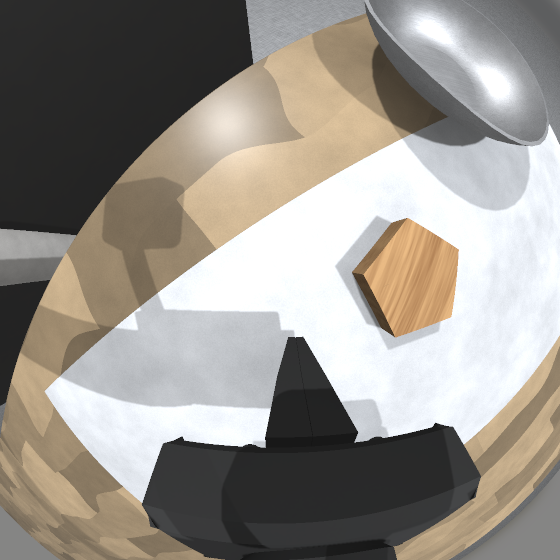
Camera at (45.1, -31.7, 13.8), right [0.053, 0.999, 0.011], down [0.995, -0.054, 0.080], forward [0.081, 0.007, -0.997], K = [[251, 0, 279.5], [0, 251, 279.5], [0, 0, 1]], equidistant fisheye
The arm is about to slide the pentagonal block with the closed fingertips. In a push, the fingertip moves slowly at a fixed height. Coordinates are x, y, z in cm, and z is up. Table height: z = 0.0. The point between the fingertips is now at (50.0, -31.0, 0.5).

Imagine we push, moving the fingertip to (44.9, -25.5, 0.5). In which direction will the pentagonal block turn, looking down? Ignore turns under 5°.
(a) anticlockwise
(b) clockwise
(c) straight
b
